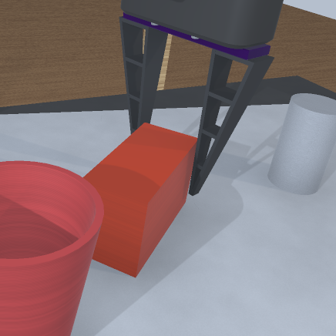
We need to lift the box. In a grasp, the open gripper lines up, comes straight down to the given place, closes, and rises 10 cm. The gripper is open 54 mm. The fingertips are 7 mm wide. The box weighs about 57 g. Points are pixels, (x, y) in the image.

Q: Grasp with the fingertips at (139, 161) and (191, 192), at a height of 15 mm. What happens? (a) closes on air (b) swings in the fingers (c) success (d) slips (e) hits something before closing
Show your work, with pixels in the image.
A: Way in: clear.
The fingers overlap it by 41 mm from their tips.
They meet a corner or a slope.
That's too steep for friction to hold.
Answer: d
